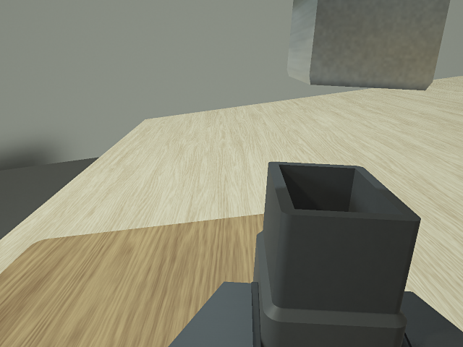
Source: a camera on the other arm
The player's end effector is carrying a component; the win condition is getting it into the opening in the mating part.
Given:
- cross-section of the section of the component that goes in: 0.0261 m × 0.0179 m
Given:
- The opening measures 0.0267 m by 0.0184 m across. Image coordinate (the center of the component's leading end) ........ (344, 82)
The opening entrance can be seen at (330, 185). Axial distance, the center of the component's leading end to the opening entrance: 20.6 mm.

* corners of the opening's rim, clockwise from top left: (278, 164), (355, 168), (403, 214), (294, 209)
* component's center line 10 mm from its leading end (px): (353, 22)
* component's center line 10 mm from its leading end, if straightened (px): (352, 22)
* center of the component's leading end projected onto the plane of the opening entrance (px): (329, 188)

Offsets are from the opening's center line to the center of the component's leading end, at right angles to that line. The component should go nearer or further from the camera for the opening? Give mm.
Further, 2.2 mm.

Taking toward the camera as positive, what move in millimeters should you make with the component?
-2.2 mm

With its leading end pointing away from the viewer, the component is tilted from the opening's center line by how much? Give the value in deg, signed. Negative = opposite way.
0

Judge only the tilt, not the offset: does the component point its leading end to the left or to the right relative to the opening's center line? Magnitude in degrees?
0°

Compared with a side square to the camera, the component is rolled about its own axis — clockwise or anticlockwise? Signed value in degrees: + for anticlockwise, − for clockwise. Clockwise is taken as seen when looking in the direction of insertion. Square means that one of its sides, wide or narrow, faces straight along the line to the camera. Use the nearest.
16
